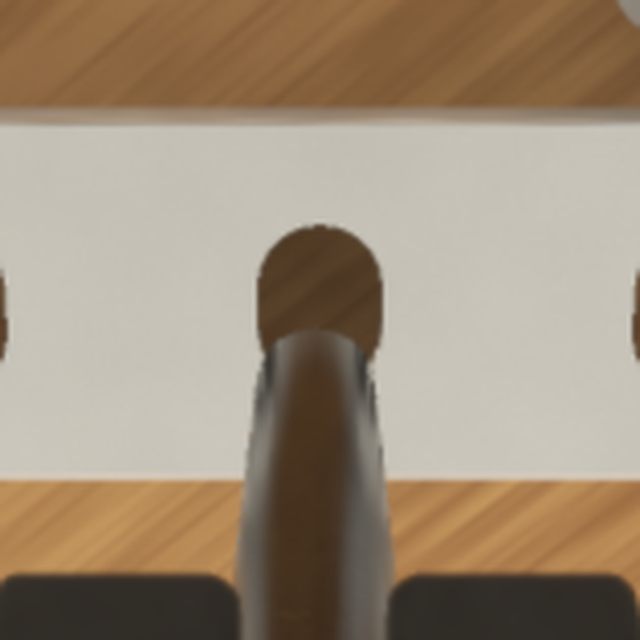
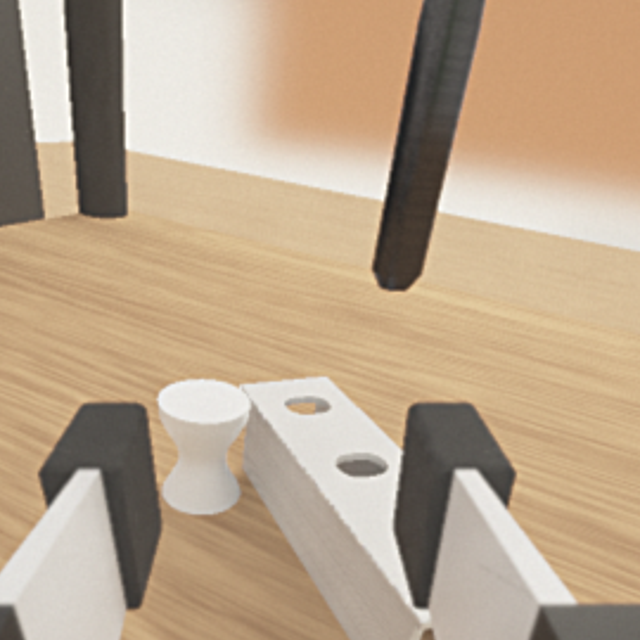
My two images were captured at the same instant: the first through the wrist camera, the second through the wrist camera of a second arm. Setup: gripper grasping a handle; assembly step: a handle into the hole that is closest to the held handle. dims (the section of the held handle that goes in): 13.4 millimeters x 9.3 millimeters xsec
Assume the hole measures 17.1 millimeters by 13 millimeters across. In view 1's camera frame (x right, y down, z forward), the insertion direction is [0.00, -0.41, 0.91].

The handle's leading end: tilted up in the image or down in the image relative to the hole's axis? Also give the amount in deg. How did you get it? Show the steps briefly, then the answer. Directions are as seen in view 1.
Leading end at x=315, y=405
50 mm back along its center line: x=314, y=599
If it were straight, that would be at x=315, y=598
The difference has a component of 0.8 px down in the image
At about 16.53 px/mm, that's 0.8 / 16.53 = 0.0 mm
Its back end leans asin(0.0 / 50) = 0° that way
Answer: 0°
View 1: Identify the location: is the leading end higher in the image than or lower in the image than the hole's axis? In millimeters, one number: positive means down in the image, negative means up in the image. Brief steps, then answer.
Leading end at x=315, y=405, hole at x=319, y=310
Gap along the axis ≈ 54.5 mm
Pushed straight in, it lands at x=314, y=285
Its miss has a component of 25.1 px up in the image
Scale that way ≈ 9.94 px/mm
Offset = 25.1 / 9.94 = 2.5 mm
Answer: -2.5
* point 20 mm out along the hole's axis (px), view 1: x=320, y=349
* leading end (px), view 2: x=393, y=287
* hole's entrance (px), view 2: x=361, y=464
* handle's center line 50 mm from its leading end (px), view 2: x=445, y=41
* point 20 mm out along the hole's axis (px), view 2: x=374, y=407
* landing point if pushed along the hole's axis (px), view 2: x=355, y=466
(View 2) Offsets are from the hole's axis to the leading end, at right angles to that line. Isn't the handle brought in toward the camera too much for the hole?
Yes
